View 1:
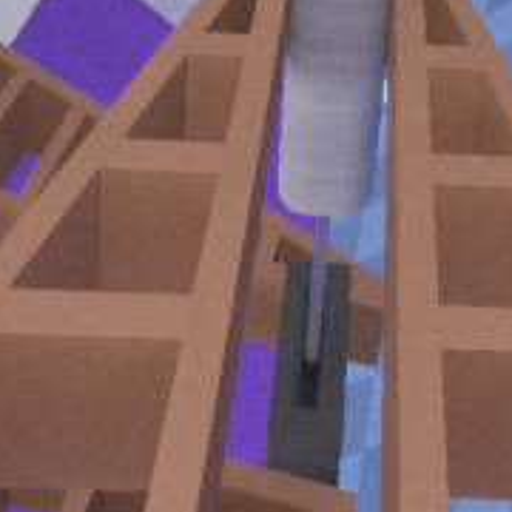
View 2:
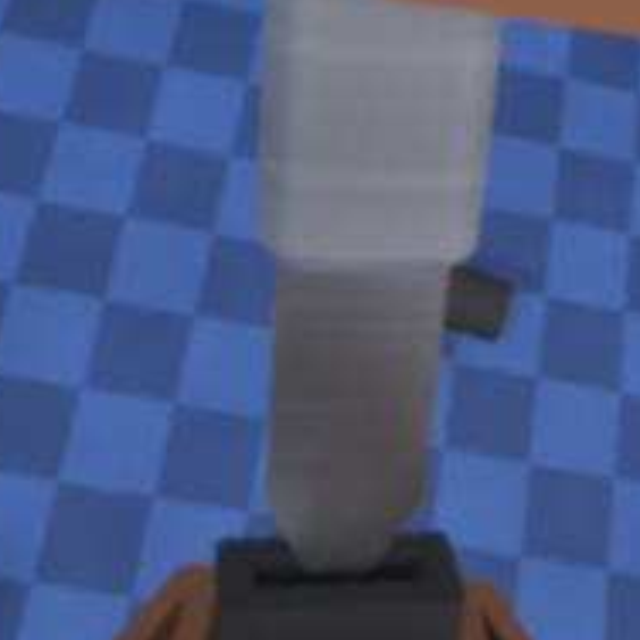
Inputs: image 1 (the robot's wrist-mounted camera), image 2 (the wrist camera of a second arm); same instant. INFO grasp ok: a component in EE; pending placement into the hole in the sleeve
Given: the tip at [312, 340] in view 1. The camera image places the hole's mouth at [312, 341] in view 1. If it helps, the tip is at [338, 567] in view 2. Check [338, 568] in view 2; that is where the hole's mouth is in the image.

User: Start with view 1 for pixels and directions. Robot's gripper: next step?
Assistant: It's lined up and straight, so guide it straight in.
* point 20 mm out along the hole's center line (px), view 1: [321, 234]
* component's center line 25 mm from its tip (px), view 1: [324, 204]
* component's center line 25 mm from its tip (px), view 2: [357, 328]
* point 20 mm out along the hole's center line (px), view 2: [353, 380]
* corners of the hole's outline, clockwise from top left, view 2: [255, 562], [416, 556], [420, 574], [256, 581]
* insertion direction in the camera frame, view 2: [-0.09, 0.94, 0.34]
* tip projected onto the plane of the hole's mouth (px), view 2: [338, 568]
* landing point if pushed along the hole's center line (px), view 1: [312, 341]
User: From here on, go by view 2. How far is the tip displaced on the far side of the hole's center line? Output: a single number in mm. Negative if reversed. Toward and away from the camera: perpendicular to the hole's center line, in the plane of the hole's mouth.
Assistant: 0.0
